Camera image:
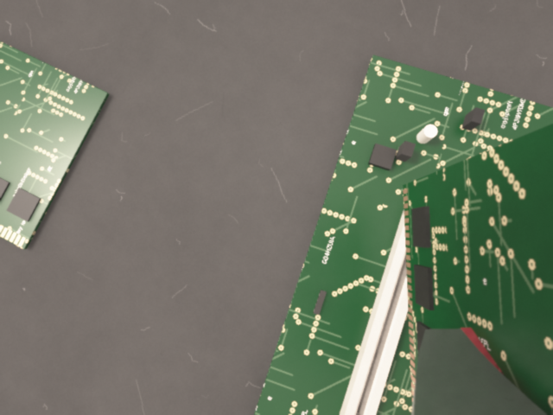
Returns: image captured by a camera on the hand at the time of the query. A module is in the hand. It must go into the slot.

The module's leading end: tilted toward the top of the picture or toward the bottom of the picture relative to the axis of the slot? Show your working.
Leading end at [411, 323]
10 mm back along its center line: [424, 332]
If it were straight, that would be at [422, 331]
The difference has a component of 1.3 px toward the bottom of the picture
At about 4.14 px/mm, that's 1.3 / 4.14 = 0.3 mm
Its tail end leans asin(0.3 / 10) = 2° that way, so its leading end points toward the top of the picture
Answer: up
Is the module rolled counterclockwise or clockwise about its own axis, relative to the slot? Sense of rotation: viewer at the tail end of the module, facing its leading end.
counterclockwise
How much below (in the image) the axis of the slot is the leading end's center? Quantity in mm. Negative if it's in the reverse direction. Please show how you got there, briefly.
Leading end at [411, 323], slot at [393, 305]
Gap along the axis ≈ 23.5 mm
Pushed straight in, it lands at [391, 309]
Its miss has a component of 3.8 px toward the bottom of the picture
Scale that way ≈ 3.07 px/mm
Offset = 3.8 / 3.07 = 1.2 mm
Answer: 1.2
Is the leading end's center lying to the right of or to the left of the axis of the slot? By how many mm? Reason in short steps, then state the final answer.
Leading end at [411, 323], slot at [393, 305]
Gap along the axis ≈ 23.5 mm
Pushed straight in, it lands at [391, 309]
Its miss has a component of 2.8 px left
Scale that way ≈ 3.05 px/mm
Offset = 2.8 / 3.05 = 0.9 mm
Answer: 0.9 mm left
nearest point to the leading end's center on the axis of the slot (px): [414, 318]
